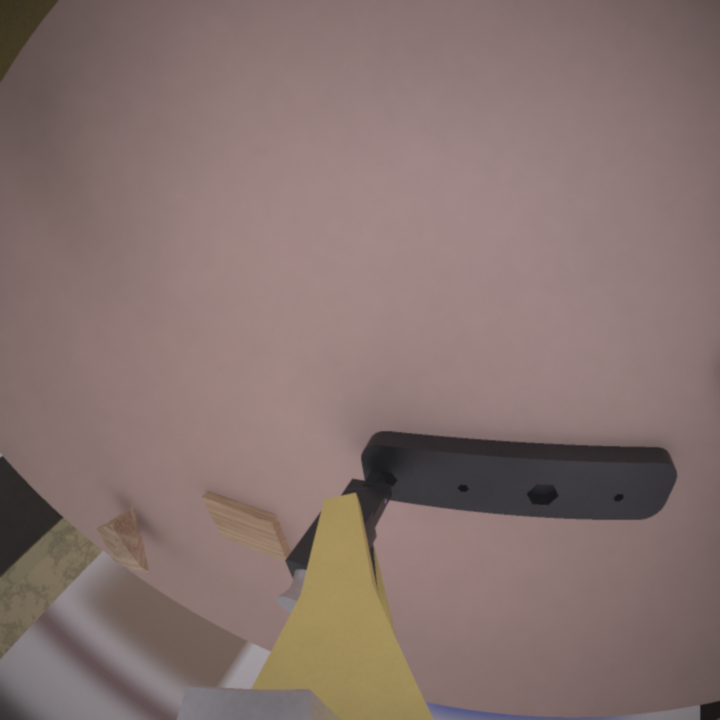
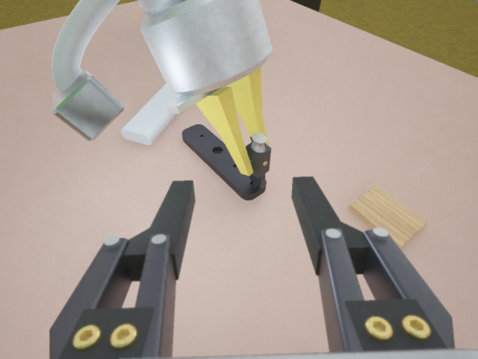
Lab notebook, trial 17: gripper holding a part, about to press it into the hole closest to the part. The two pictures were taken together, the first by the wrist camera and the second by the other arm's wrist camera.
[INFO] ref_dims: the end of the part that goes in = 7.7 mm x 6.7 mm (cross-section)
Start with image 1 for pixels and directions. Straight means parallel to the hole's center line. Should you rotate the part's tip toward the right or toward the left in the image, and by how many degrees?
Toward the left, 3°
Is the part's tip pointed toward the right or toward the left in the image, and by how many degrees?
Toward the right, 3°
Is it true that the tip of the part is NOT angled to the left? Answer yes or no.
yes
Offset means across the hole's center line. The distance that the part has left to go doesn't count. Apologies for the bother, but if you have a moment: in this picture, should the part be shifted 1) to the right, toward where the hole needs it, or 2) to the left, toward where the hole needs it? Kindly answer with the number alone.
1
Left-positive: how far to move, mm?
-3.5 mm
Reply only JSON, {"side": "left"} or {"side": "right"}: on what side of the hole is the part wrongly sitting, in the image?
{"side": "left"}
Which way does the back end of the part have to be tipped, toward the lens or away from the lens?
Away from the lens
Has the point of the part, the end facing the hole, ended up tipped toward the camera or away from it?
Away from it
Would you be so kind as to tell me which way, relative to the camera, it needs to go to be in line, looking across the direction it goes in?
Toward the camera
